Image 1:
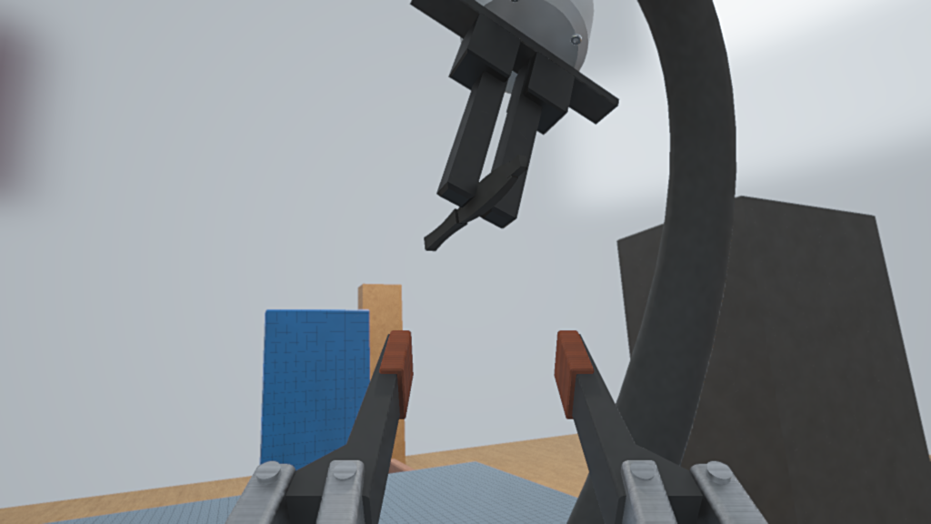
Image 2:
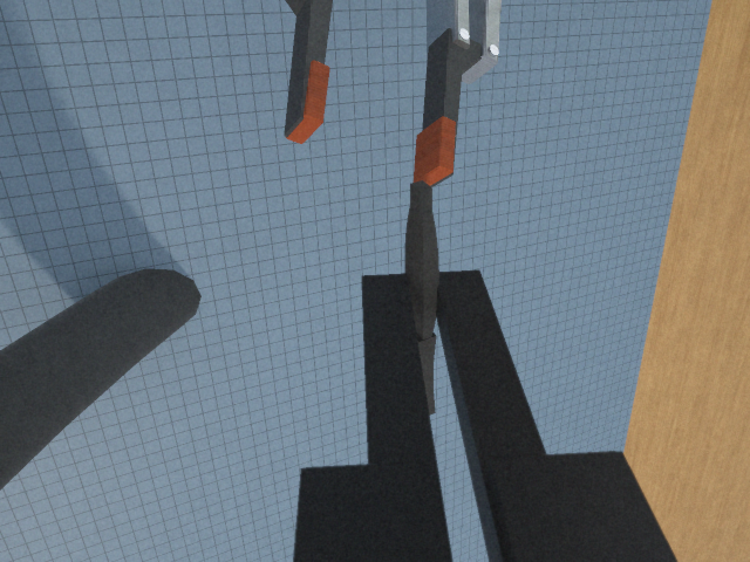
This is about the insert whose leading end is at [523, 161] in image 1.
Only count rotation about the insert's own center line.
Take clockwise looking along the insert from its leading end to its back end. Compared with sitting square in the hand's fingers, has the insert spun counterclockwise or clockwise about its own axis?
counterclockwise
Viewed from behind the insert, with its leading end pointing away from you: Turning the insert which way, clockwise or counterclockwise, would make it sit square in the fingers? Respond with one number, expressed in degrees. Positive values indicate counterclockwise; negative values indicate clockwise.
+23
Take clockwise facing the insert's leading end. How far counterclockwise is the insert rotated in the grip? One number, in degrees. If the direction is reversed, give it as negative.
+23
